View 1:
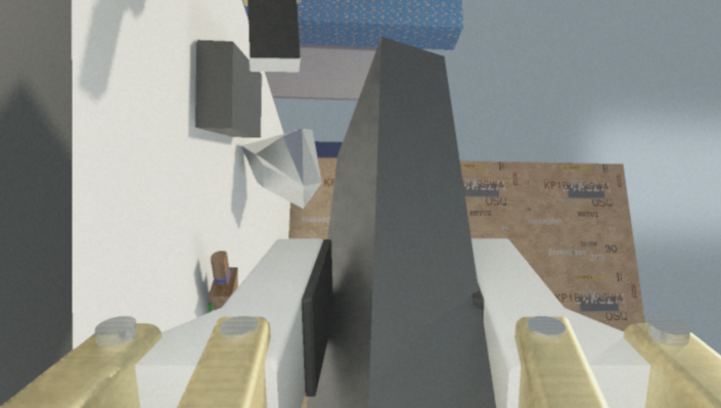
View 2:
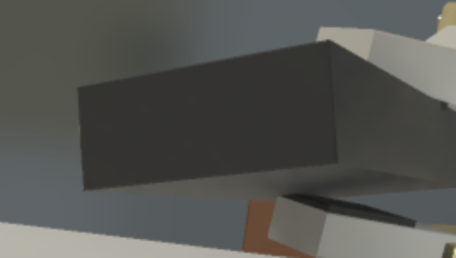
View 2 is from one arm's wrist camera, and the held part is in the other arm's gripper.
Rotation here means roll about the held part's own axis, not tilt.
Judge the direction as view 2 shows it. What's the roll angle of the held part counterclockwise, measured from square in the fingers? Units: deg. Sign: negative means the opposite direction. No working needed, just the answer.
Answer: 19
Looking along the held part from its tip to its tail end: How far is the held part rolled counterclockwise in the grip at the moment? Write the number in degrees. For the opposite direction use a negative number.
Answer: 19
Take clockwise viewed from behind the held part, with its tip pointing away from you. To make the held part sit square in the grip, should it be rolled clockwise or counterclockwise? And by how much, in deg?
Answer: Counterclockwise, 19°
